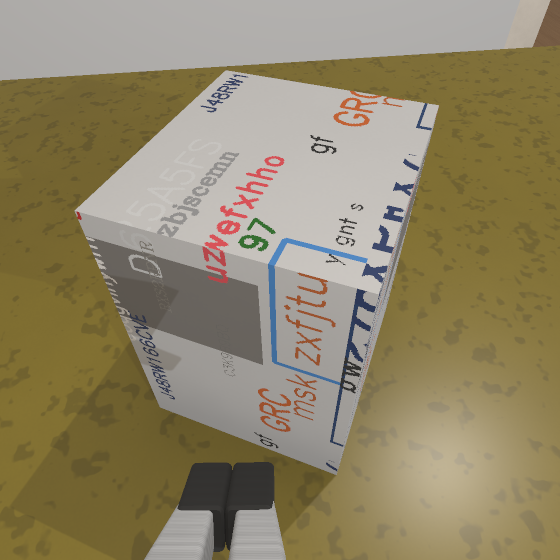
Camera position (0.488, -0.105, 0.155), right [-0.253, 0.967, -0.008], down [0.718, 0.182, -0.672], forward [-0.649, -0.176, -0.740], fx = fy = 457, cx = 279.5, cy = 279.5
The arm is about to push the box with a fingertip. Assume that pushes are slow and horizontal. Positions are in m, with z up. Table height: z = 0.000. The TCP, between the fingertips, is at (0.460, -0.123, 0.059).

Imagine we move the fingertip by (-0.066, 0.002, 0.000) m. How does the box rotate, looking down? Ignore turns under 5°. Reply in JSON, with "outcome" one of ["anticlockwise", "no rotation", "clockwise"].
{"outcome": "anticlockwise"}

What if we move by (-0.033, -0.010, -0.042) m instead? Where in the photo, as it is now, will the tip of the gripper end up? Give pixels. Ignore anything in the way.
(248, 416)

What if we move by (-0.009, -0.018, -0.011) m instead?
(178, 438)
